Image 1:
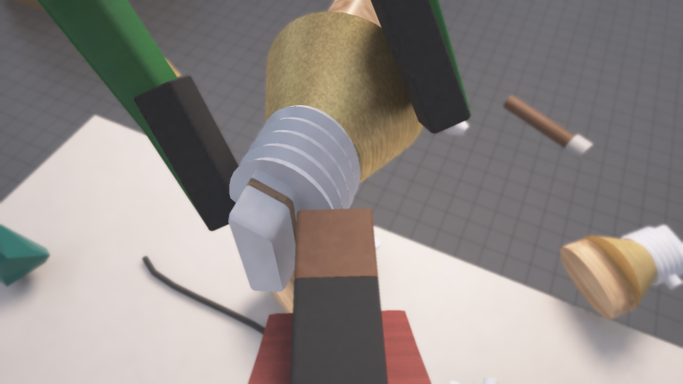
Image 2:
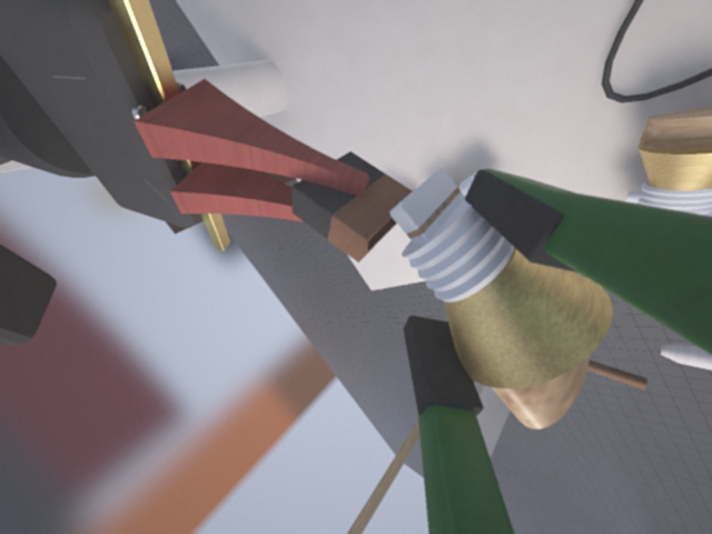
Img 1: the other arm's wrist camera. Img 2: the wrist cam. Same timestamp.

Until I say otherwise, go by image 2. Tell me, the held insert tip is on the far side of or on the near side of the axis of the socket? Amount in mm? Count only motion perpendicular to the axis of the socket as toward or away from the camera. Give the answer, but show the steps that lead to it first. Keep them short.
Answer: Image 2: tip at x=413, y=191, socket at x=388, y=226
Image 1: tip at x=259, y=263, socket at x=335, y=260
Let g be the gap along the axis, d the offset away from image 2's camera, and s the offset downward in image 2
s ≈ -16.0 mm
In image 2 it looks 0.1 mm out along the axis: 0.98 g + 0.18 d + 0.01 s = 0.1
In image 1 it looks -18.2 mm across the axis (right is positive): 0.65 d + 0.76 s = -18.2
Solving: g = 2.0 mm, d = -9.3 mm
So: 9.3 mm to the near side
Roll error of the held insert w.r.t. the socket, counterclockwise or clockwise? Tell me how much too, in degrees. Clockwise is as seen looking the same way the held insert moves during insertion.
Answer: 1° clockwise
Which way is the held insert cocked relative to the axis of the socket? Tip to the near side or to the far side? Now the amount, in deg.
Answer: 12° to the near side
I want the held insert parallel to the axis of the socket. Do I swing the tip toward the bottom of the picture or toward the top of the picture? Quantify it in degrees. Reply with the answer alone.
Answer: 16° down
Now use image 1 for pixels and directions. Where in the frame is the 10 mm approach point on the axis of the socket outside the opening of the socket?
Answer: x=334, y=226
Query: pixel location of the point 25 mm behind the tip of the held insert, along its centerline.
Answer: x=298, y=187
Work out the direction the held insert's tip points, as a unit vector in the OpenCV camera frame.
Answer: [-0.32, 0.73, -0.61]
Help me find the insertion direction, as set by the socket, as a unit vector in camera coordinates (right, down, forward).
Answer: [0.03, 0.75, -0.66]
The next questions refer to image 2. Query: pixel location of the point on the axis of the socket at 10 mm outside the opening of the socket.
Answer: x=408, y=240
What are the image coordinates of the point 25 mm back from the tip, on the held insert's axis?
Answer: x=456, y=244
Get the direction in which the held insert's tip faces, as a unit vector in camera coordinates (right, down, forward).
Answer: [-0.65, -0.76, -0.09]
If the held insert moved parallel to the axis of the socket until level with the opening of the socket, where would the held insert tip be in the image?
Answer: x=408, y=188
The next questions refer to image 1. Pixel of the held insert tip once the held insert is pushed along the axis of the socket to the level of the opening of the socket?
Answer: x=258, y=270
